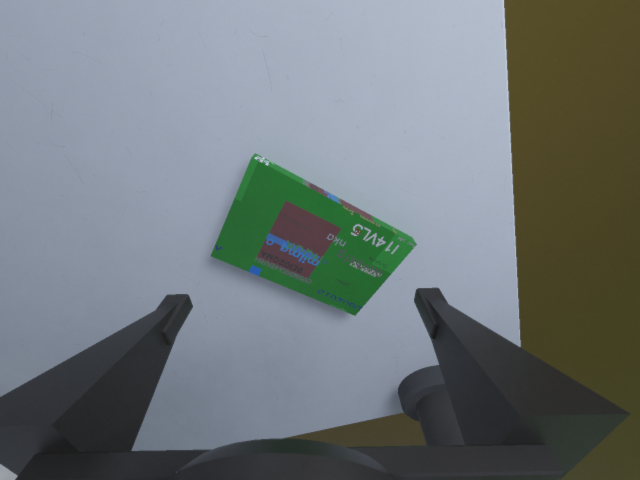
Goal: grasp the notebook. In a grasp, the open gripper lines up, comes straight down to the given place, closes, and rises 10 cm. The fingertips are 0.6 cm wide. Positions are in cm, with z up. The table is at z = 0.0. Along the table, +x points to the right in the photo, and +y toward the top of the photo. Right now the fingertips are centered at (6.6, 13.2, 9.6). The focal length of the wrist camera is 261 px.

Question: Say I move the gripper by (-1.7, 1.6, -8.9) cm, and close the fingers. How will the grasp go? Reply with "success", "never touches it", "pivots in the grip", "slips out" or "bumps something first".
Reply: slips out
